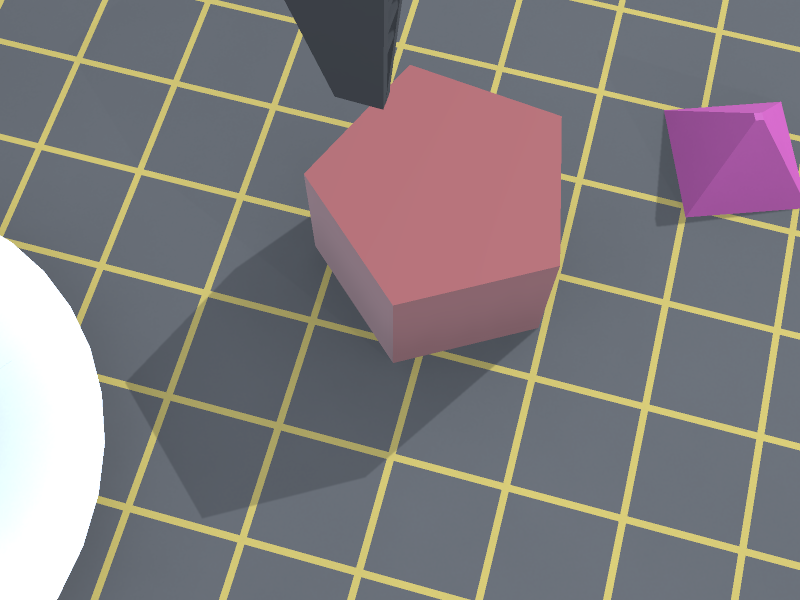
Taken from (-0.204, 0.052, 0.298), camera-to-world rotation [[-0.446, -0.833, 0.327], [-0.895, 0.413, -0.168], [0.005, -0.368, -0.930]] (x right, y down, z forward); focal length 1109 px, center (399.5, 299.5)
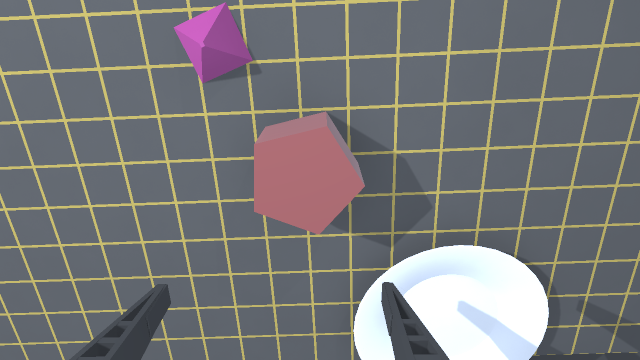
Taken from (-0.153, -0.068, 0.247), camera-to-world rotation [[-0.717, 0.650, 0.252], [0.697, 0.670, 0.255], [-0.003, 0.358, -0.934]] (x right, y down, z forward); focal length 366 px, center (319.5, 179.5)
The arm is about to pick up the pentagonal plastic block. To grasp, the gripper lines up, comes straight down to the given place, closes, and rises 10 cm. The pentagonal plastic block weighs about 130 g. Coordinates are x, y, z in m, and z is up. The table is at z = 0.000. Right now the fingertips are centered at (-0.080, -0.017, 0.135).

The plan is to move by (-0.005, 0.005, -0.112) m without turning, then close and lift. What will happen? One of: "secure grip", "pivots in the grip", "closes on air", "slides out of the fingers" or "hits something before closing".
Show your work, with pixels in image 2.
Open fingertips: (246, 184) and (366, 183)
Their height above the table: 0.023 m
Way in: clear.
The fingers overlap it by 0.021 m from their tips.
Width at the pads: 0.064 m
Once gripped, the pads press on it about 20° from head-on.
Weight: about 130 g
Center of mass: (305, 169), 0.010 m horizontally from the middle of where it's gripped
The pads can hold that.
Answer: secure grip

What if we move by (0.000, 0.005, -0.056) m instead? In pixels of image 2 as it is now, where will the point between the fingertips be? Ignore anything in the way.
(295, 228)

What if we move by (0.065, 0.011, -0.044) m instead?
(217, 321)

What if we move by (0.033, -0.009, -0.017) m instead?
(211, 297)

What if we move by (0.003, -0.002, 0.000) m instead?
(264, 293)

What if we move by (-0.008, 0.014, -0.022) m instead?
(317, 268)

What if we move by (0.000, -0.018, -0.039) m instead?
(256, 215)

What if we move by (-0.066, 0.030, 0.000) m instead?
(469, 236)

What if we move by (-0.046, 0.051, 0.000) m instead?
(457, 302)
